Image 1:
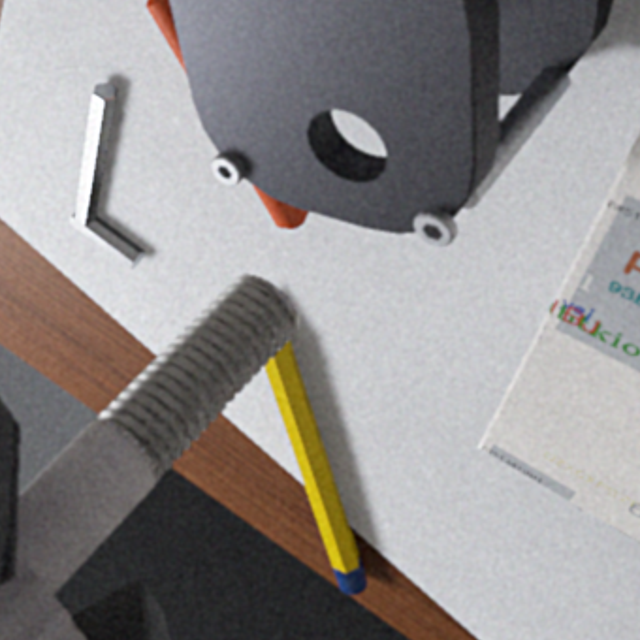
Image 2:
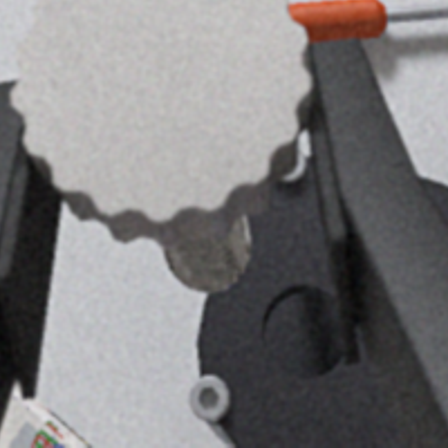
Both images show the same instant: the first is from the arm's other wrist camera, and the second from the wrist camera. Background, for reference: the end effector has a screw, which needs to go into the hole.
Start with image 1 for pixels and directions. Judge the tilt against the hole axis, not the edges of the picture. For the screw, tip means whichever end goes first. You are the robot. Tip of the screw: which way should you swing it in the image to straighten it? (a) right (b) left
b

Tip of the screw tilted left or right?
Right

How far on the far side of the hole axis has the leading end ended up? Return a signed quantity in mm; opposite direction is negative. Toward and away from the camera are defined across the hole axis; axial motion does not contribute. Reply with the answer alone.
+12.9

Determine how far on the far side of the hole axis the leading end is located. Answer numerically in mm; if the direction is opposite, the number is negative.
+12.9

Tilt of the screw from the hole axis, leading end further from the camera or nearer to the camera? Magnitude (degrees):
1 degree nearer

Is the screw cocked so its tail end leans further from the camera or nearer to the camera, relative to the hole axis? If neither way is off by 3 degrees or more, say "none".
none
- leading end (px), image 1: [266, 303]
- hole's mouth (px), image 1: [345, 147]
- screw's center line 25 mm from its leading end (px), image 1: [156, 418]
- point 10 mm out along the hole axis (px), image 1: [308, 187]
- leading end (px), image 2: [207, 249]
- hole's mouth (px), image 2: [305, 330]
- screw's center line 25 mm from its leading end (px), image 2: [192, 192]
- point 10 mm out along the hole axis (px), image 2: [303, 318]
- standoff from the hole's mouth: 20.8 mm
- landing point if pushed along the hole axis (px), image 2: [219, 281]
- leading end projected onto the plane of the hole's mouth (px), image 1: [342, 217]

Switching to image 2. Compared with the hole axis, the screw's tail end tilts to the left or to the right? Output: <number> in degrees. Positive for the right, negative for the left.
+1

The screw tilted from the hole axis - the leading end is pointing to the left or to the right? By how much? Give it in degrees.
1 degree left
